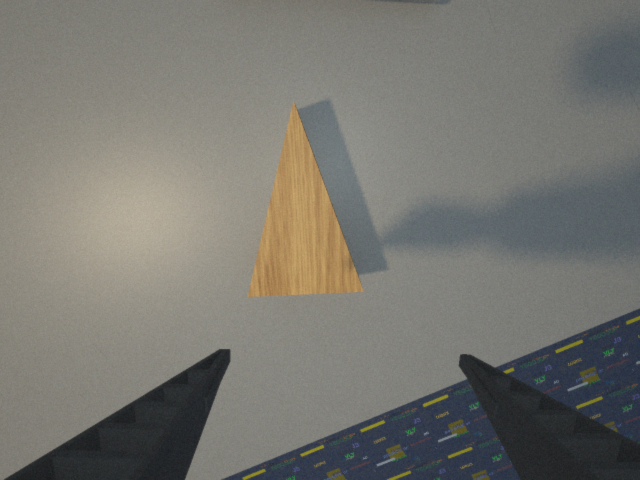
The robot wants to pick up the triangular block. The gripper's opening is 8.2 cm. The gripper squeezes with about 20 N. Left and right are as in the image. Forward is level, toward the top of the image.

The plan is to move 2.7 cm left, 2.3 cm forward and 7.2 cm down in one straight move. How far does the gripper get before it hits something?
All the way

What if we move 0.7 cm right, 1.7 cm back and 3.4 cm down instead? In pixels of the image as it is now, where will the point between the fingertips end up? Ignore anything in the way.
[354, 350]

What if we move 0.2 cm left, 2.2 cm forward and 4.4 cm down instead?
[335, 263]

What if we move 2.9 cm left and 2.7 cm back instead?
[267, 422]

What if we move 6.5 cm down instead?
[336, 291]

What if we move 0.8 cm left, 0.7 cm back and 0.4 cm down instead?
[323, 368]

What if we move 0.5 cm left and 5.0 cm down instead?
[328, 302]

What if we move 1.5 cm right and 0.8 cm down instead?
[382, 345]
